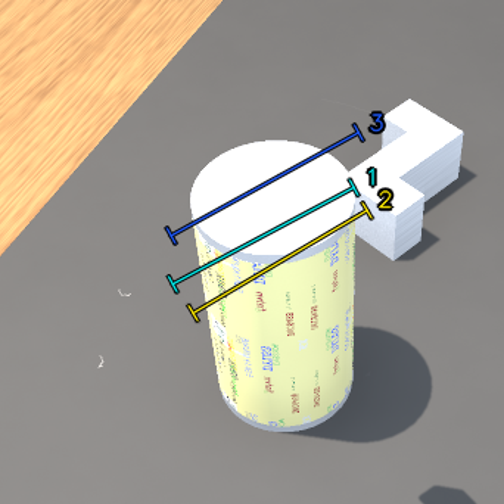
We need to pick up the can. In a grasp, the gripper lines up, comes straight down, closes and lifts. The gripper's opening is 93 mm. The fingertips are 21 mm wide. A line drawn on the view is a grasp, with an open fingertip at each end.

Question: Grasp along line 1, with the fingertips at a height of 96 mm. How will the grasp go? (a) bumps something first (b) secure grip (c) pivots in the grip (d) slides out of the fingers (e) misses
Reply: b
